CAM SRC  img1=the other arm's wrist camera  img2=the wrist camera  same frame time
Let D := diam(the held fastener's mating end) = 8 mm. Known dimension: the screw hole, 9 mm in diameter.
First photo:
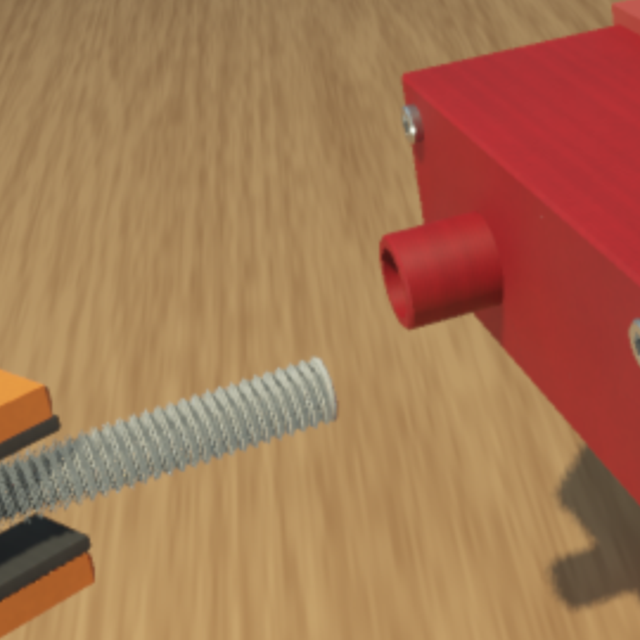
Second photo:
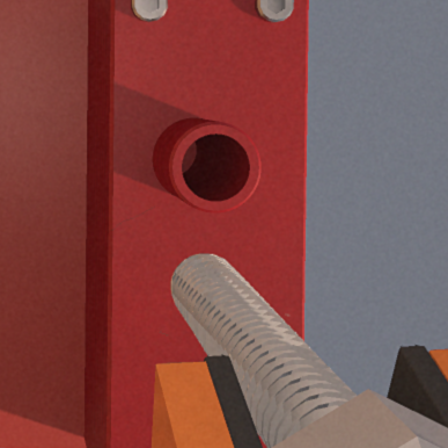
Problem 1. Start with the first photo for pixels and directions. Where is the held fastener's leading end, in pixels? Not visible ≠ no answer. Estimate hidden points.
[326, 388]
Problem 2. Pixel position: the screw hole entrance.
[393, 283]
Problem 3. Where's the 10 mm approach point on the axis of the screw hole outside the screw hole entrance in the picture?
[315, 304]
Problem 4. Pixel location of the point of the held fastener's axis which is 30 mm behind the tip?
[63, 473]
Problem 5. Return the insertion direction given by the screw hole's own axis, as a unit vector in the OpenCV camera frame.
[0.91, -0.23, 0.33]
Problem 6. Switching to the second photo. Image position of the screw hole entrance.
[215, 167]
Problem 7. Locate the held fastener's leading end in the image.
[203, 284]
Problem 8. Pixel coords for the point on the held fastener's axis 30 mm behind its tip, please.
[299, 407]
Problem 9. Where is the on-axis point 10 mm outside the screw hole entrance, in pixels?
[237, 176]
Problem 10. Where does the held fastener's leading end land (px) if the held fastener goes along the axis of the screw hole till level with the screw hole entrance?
[179, 261]
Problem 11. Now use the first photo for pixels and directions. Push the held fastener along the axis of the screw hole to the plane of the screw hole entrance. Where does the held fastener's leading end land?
[430, 358]
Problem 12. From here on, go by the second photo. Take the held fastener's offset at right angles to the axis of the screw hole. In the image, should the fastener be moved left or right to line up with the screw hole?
Right
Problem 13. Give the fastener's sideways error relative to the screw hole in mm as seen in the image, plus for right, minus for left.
-4.8 mm
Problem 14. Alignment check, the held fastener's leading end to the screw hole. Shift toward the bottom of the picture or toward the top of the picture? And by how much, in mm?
up, 12.5 mm
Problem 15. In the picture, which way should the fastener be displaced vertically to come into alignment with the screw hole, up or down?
Up
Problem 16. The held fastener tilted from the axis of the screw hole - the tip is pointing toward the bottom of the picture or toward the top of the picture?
up
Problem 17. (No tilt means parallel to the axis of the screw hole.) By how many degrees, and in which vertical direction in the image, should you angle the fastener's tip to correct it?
4° down
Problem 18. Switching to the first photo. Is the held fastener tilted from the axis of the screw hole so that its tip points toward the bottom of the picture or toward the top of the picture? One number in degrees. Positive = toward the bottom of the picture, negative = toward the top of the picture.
-2
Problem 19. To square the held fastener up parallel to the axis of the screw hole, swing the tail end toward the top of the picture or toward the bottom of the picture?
up
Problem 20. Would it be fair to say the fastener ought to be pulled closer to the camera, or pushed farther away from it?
pushed
